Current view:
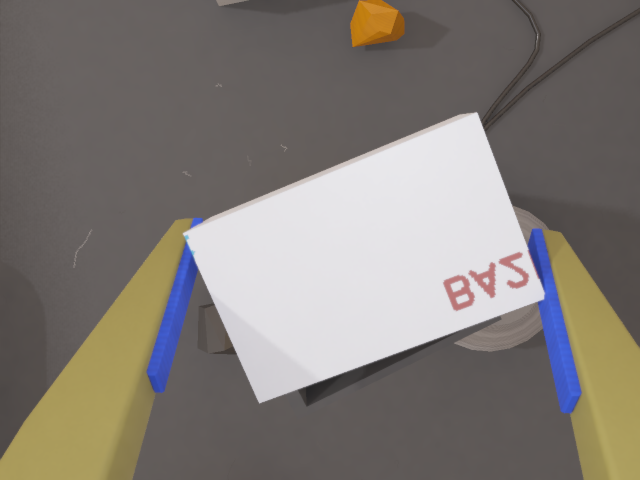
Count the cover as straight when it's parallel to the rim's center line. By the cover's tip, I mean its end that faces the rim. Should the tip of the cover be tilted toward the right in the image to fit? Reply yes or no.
no
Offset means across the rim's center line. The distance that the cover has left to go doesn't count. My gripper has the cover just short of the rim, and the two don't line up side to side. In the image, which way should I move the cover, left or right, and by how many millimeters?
Right, 2.4 mm
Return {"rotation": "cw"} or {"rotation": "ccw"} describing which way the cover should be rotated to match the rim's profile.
{"rotation": "ccw"}
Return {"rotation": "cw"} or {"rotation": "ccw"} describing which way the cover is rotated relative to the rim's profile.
{"rotation": "cw"}
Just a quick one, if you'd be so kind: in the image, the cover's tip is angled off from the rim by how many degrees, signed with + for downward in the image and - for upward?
-3°
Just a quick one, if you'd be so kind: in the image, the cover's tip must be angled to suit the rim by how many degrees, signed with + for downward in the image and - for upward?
+3°
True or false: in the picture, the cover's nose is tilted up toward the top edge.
True
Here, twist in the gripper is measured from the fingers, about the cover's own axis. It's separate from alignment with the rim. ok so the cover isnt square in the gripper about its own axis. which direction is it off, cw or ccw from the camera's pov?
ccw
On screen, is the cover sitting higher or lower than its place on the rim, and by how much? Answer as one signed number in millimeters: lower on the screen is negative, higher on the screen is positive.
+17.1 mm
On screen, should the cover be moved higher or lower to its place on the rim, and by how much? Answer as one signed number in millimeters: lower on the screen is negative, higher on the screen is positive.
-17.1 mm
